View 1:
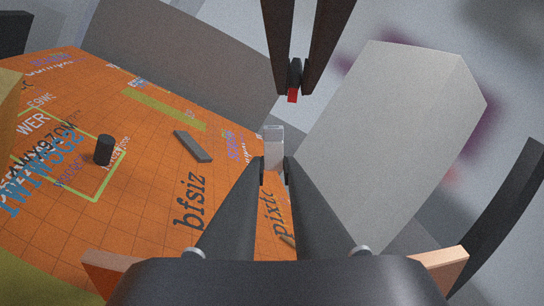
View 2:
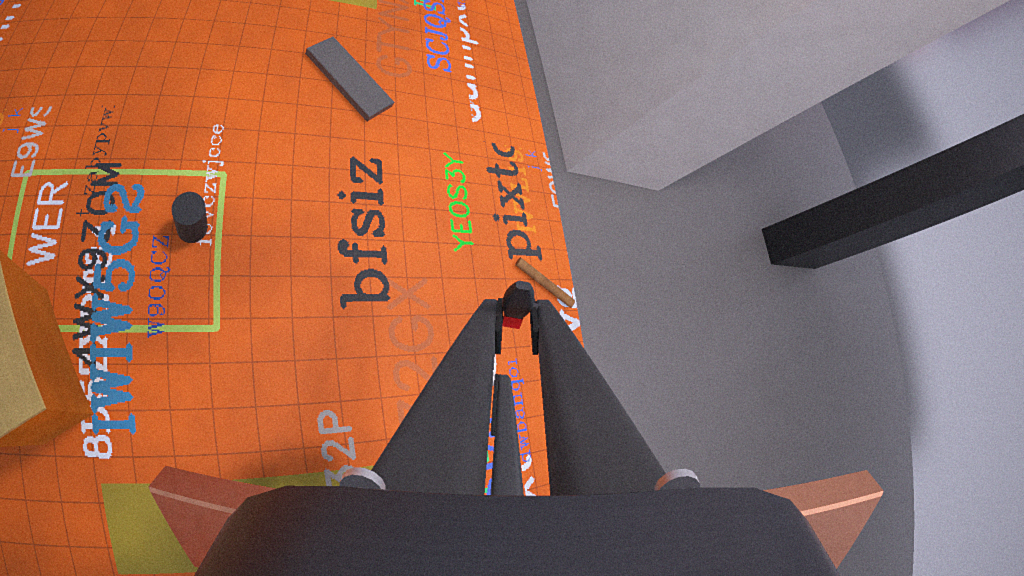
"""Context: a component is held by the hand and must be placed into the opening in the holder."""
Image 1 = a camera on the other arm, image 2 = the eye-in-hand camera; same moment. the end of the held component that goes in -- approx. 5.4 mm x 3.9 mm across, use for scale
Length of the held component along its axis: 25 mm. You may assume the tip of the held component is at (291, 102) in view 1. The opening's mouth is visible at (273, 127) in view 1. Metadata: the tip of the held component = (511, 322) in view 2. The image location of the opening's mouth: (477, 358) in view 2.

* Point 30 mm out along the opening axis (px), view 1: (273, 69)
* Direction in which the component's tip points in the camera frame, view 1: [-0.11, 0.96, 0.24]
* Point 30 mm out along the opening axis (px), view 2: (469, 330)
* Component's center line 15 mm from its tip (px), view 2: (518, 301)
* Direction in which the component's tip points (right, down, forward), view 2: [-0.12, 0.43, 0.89]
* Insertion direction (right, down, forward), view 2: [-0.01, 0.38, 0.92]
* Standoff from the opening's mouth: 12.0 mm
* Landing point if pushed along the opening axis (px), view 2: (511, 333)
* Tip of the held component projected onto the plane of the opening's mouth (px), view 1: (291, 123)

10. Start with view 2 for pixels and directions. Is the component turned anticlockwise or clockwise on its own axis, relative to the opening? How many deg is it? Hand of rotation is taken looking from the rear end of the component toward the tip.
4° clockwise

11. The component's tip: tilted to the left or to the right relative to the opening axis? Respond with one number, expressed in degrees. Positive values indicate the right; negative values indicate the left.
-7

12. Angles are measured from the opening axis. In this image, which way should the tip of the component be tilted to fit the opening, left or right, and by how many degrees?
Right, 7 degrees

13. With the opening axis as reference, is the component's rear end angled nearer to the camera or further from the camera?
Further

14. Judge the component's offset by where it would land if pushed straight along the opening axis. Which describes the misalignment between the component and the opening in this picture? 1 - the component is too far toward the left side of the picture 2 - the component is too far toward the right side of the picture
2

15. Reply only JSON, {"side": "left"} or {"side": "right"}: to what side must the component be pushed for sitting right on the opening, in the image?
{"side": "left"}

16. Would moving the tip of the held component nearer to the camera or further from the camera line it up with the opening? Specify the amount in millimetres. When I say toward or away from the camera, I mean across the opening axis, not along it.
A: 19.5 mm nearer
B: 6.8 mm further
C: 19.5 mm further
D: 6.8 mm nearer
D
